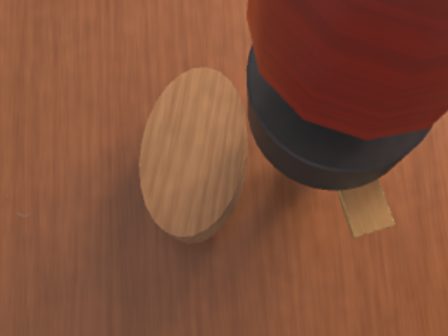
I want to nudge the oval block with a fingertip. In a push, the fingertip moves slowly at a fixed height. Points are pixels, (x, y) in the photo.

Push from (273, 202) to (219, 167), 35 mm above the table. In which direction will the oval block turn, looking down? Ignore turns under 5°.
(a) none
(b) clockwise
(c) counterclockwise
a
